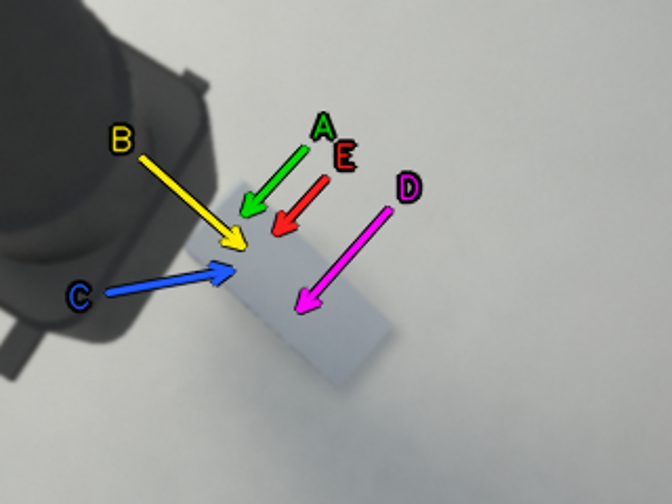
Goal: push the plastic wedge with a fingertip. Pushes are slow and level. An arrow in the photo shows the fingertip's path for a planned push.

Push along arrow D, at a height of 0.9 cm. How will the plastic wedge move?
It slides, and turns clockwise by about 40° (seen from above).
